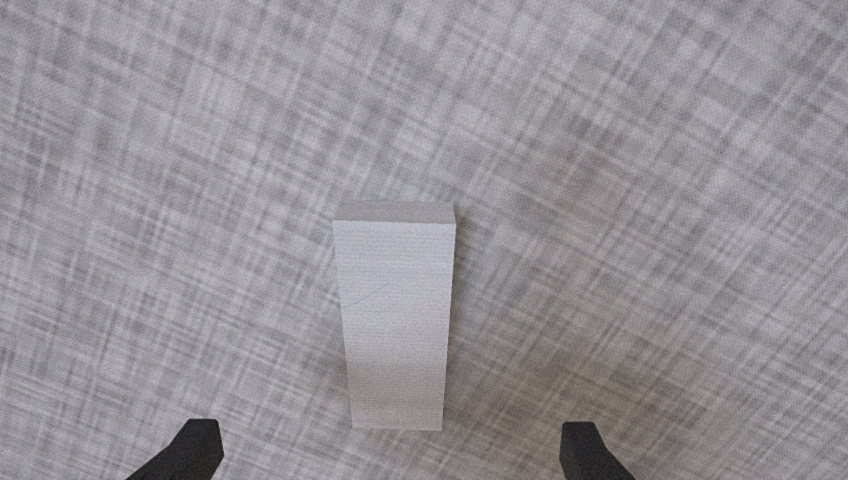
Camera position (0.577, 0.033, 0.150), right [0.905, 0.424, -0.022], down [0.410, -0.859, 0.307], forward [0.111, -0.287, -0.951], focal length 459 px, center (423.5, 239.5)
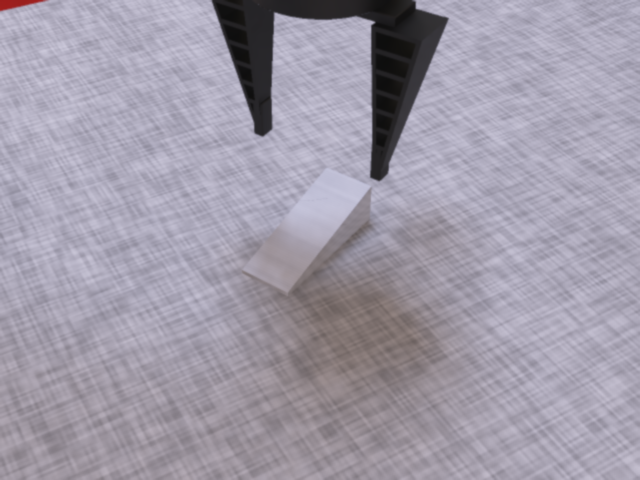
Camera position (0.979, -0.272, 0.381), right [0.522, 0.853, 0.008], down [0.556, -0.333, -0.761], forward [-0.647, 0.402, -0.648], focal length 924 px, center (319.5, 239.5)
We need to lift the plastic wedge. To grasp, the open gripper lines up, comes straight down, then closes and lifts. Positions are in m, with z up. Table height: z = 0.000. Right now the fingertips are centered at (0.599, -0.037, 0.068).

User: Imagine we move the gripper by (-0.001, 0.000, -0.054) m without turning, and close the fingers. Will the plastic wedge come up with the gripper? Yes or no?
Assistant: Yes

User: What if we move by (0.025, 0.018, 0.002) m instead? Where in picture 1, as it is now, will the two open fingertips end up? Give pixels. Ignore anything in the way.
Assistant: (356, 424) and (710, 427)

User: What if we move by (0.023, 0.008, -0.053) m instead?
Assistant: (366, 331) and (591, 331)

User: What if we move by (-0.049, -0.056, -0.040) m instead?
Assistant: (81, 422) and (306, 424)

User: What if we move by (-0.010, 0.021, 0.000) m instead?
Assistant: (206, 346) and (569, 348)

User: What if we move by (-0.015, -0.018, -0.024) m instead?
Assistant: (191, 403) and (457, 405)

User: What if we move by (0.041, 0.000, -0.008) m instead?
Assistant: (394, 475) and (699, 479)

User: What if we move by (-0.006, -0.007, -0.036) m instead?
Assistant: (249, 360) and (498, 361)

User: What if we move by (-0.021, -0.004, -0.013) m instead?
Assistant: (158, 379) and (460, 380)
